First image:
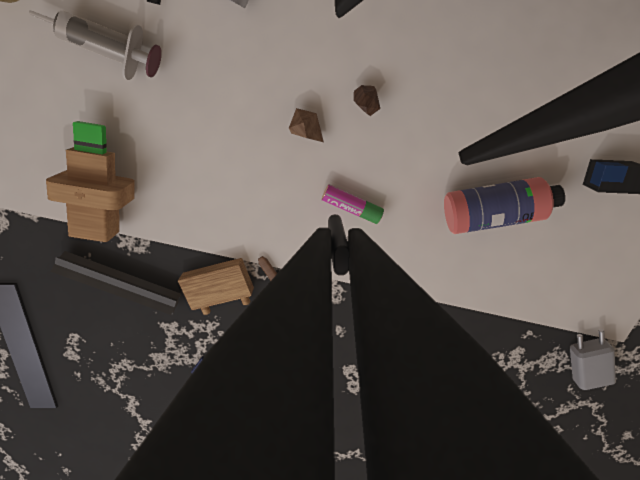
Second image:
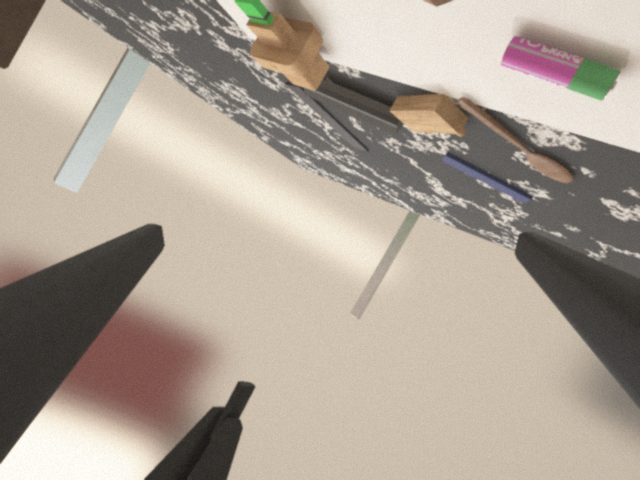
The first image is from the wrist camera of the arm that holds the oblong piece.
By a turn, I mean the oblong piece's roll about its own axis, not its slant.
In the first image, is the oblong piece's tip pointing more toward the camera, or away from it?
Away

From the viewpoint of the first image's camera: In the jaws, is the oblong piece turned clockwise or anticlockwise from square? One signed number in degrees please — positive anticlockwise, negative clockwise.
0

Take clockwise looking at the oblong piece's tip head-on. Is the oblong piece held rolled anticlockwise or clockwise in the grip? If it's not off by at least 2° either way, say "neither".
neither
